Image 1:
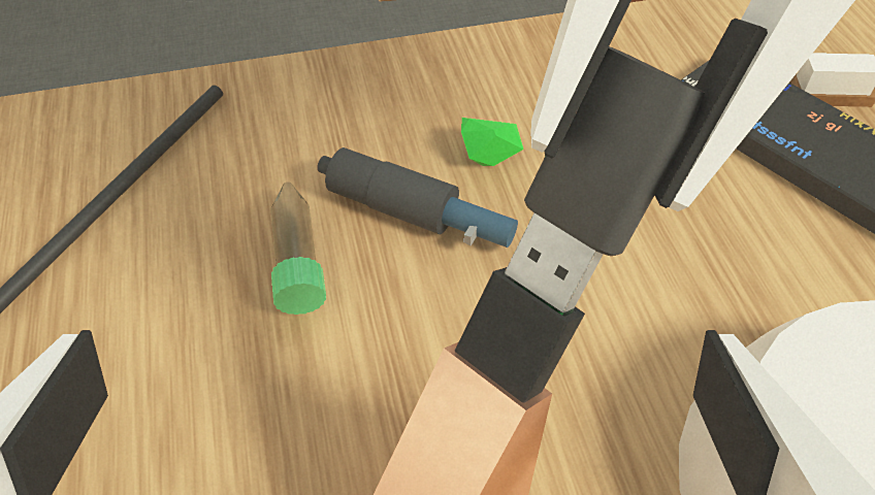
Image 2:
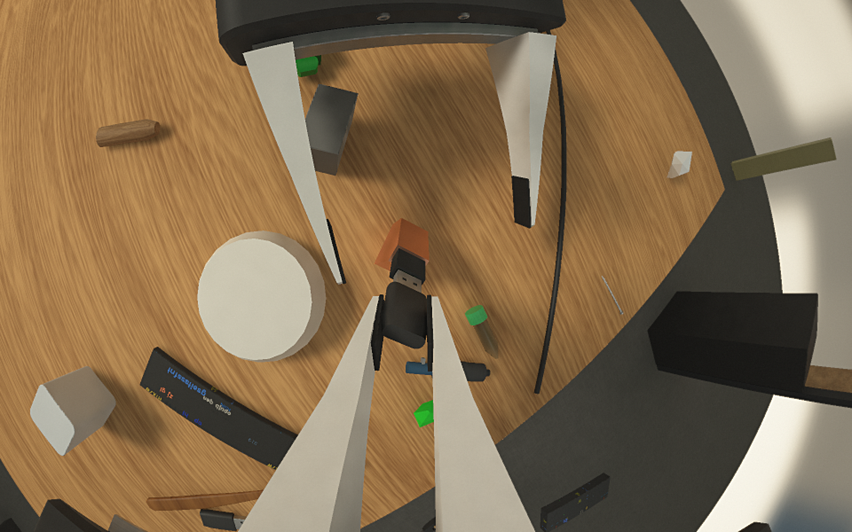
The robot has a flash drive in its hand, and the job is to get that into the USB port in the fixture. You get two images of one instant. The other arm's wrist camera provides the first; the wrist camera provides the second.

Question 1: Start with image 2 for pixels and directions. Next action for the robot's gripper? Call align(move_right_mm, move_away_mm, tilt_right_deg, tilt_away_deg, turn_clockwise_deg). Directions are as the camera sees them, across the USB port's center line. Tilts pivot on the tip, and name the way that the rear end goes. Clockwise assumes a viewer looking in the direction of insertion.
align(-0.2, 0.0, 0, 0, 0)

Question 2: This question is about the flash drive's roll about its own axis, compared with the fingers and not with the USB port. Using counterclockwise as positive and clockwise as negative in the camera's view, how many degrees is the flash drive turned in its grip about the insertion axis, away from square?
-30°

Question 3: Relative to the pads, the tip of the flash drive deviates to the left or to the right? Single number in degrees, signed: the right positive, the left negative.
0

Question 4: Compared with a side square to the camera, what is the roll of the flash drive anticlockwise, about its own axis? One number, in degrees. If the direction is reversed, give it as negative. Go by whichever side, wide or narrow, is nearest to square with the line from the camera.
-25
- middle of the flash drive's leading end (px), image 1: (538, 291)
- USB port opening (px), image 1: (538, 292)
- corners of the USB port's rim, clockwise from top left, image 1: (501, 274), (515, 270), (576, 310), (563, 316)
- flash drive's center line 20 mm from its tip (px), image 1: (594, 183)
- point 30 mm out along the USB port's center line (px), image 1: (625, 126)
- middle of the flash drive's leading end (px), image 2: (407, 278)
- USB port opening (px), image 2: (407, 278)
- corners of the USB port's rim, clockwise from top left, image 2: (397, 268), (422, 279), (416, 287), (392, 276)
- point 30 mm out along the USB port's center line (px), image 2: (404, 320)
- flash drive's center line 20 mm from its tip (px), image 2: (405, 305)
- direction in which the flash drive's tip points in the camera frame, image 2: [0.00, -0.48, 0.87]
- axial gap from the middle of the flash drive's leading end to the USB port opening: 0.1 mm
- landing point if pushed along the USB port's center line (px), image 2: (407, 278)
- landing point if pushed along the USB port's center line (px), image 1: (538, 292)
